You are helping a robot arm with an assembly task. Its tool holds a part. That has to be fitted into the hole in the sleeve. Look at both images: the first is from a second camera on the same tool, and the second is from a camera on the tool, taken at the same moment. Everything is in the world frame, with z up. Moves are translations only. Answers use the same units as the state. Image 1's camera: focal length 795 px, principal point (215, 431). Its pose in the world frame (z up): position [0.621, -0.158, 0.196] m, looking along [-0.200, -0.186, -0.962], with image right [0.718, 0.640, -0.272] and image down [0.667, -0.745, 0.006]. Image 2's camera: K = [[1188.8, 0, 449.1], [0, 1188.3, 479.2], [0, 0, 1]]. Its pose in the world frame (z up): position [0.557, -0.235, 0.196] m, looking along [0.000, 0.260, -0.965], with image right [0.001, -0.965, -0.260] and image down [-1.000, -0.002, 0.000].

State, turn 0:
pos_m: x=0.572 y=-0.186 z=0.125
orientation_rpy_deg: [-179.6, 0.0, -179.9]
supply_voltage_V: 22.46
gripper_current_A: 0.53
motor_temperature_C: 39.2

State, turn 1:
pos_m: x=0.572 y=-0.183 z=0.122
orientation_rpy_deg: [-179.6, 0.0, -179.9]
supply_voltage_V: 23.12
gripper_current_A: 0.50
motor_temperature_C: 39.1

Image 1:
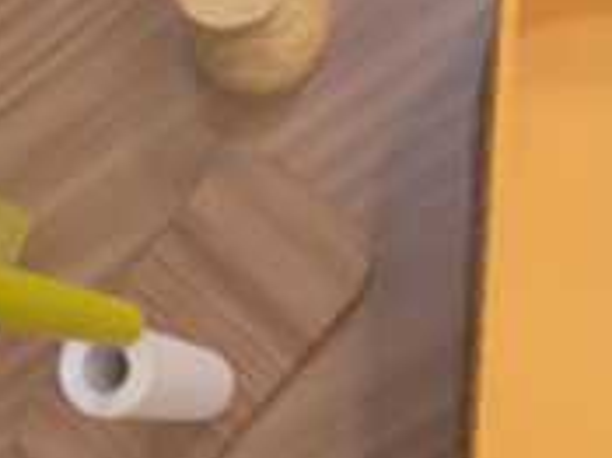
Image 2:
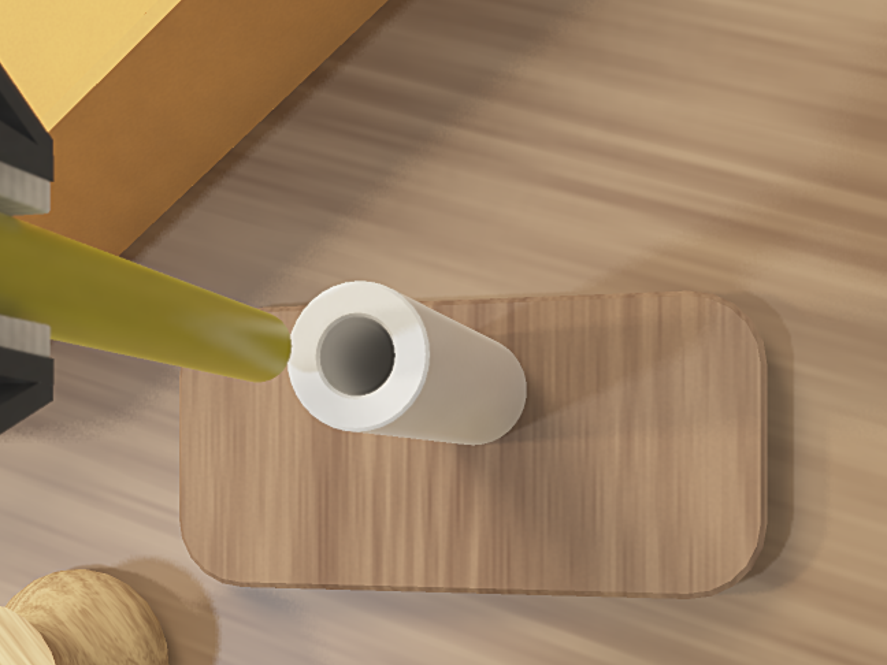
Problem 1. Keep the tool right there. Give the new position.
x=0.572 y=-0.183 z=0.122

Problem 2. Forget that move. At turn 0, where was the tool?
x=0.572 y=-0.186 z=0.125

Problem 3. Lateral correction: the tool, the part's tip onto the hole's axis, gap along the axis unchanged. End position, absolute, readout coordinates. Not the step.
x=0.571 y=-0.192 z=0.122

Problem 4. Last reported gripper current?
0.50 A
